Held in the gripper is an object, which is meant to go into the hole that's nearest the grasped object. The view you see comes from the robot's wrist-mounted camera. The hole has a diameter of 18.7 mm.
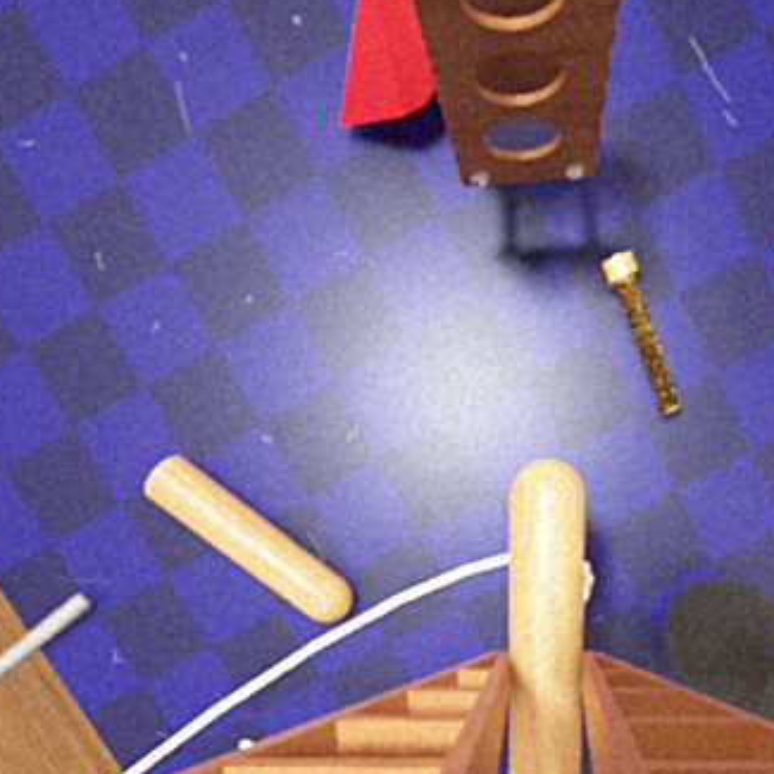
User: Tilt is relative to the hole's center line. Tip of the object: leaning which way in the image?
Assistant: Right
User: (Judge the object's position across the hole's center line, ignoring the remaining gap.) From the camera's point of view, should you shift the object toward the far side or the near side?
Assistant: The near side
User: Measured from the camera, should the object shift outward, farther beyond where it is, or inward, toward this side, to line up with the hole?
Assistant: Inward
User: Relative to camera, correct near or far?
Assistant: Near
